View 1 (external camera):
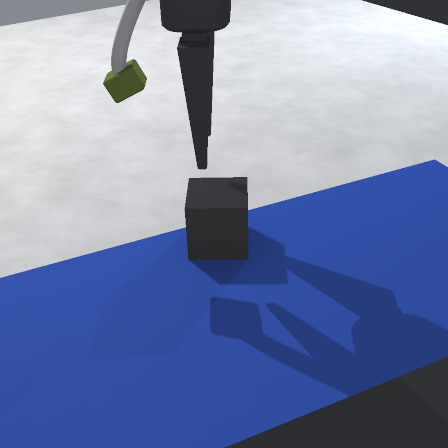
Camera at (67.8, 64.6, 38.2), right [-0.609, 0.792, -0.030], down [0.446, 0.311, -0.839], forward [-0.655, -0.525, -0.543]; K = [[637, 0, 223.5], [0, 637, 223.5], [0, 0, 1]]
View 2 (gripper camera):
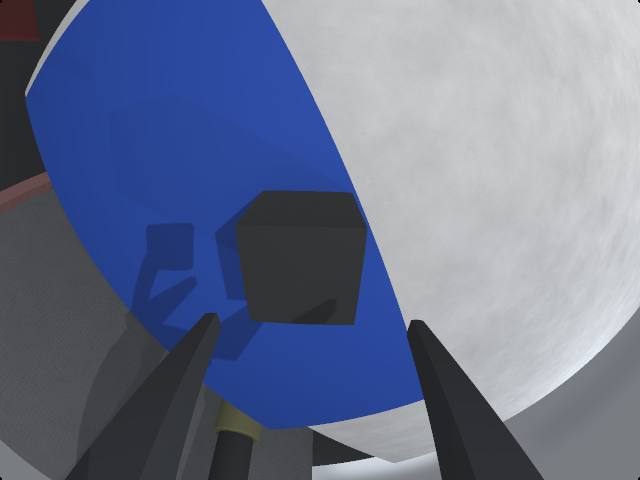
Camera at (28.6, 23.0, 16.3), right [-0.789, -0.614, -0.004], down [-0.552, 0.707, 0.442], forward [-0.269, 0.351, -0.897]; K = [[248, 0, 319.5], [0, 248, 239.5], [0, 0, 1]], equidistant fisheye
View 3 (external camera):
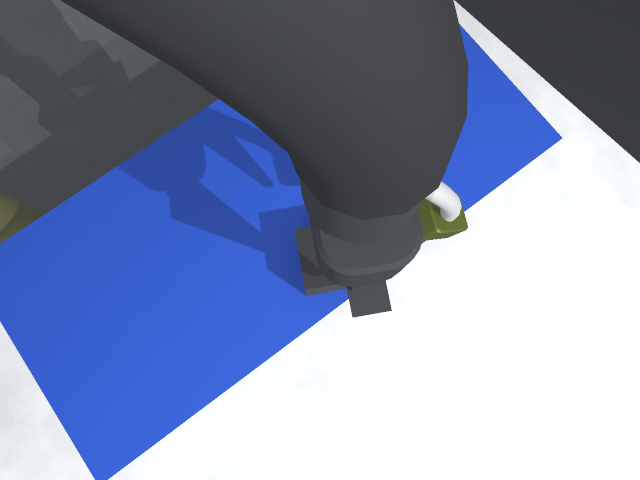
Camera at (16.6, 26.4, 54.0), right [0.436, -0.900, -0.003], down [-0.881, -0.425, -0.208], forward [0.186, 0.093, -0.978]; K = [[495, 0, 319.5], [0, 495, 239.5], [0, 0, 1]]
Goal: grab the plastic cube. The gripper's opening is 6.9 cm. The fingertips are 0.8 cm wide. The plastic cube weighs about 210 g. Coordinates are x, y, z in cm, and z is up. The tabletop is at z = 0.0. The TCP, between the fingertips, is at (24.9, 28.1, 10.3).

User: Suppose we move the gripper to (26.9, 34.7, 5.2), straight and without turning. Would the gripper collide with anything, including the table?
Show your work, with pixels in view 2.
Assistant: Path of the gripper's tip: (313, 327) to (228, 307)
Height above the table: 10.3 cm to 5.2 cm
After 7.0 cm, a finger hits the plastic cube at (295, 310).
Answer: Yes

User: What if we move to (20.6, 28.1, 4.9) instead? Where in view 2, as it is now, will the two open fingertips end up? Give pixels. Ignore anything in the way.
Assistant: (315, 290) and (427, 290)

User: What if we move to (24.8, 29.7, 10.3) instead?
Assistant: (207, 340) and (380, 349)

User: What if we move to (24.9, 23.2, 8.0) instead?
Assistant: (301, 195) and (474, 207)

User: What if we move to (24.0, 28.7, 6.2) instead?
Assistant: (255, 279) and (389, 283)
